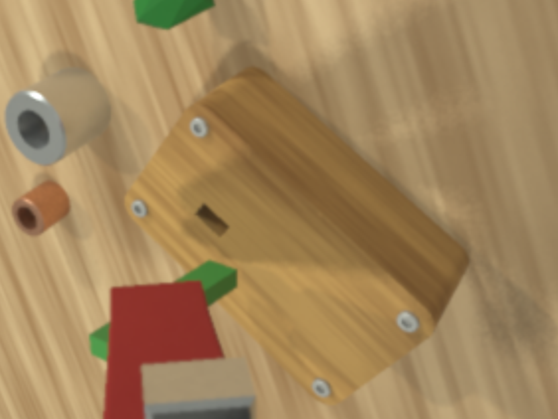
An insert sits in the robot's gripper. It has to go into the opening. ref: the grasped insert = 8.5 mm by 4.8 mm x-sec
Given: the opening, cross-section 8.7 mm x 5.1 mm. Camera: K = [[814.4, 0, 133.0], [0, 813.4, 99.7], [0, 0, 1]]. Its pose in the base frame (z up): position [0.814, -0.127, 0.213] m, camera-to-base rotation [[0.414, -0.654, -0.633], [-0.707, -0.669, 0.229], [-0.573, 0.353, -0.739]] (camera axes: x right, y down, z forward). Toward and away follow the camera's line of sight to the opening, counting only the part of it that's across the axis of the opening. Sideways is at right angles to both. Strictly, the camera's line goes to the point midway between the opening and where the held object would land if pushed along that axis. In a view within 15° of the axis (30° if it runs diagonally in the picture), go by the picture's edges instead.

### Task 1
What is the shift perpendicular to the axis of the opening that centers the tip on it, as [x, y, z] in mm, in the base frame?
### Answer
[2.9, 10.9, 0.0]
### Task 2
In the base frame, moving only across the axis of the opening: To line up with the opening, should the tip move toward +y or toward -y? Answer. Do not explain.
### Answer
+y
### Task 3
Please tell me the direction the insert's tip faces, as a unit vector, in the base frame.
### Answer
[0.01, -0.16, -0.99]
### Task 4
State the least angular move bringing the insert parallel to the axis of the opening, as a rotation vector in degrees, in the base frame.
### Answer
[9, 1, 0]
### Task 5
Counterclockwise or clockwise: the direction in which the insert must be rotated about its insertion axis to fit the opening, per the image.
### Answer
clockwise
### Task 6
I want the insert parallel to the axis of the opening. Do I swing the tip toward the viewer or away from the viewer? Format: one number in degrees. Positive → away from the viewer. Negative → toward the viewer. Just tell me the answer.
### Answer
1
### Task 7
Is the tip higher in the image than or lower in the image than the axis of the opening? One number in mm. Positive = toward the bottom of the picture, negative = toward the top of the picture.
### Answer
11.0
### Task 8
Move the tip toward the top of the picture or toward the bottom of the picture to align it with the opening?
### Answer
up
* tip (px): (223, 273)
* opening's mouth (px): (211, 220)
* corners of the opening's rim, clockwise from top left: (204, 203), (229, 227), (219, 238), (194, 214)
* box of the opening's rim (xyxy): [194, 203, 229, 238]
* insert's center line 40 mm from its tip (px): (107, 348)
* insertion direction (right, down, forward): [0.57, -0.35, 0.74]
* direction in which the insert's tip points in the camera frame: [0.68, -0.25, 0.69]
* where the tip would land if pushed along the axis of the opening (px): (237, 257)
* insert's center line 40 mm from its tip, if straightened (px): (128, 371)
